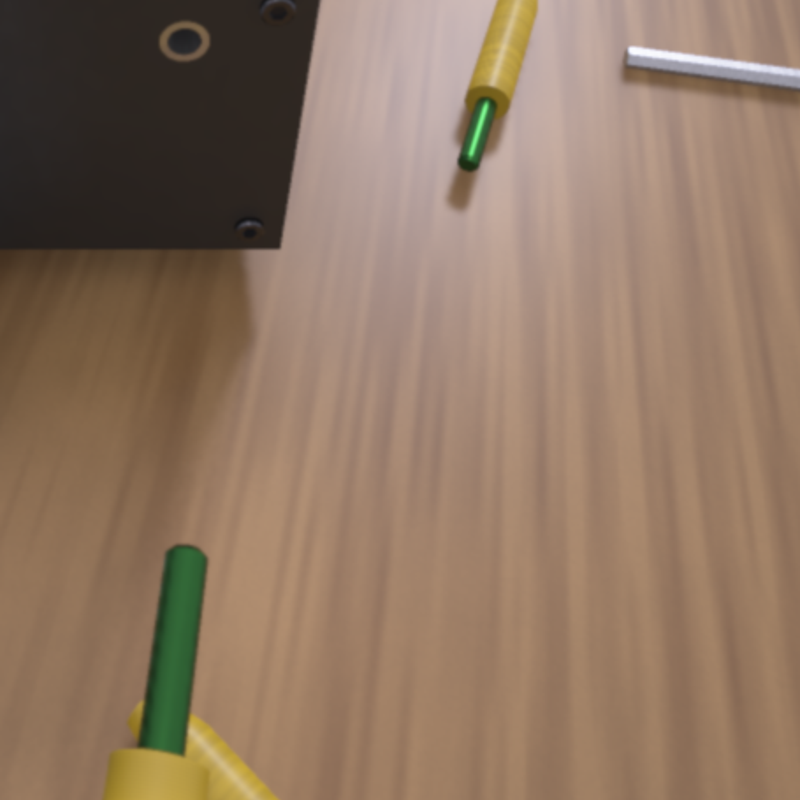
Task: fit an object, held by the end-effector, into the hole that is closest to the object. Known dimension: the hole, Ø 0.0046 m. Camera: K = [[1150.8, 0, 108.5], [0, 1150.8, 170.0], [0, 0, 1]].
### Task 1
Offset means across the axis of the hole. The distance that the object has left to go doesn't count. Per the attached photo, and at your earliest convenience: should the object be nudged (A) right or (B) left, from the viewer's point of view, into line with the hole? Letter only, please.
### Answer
A

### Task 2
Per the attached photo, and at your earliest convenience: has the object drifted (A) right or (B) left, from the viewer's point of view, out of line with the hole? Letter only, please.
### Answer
B

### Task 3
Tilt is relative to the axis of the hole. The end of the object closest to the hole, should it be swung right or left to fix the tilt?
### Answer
It should be swung left.

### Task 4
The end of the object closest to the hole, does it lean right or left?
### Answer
It leans right.

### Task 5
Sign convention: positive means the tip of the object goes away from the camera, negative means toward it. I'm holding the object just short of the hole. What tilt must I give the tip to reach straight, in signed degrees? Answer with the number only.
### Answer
4

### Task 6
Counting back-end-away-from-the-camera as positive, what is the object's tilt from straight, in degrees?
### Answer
4 degrees

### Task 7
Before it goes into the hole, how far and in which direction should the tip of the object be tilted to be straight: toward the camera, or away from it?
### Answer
4° away from the camera

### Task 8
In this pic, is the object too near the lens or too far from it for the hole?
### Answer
Too far
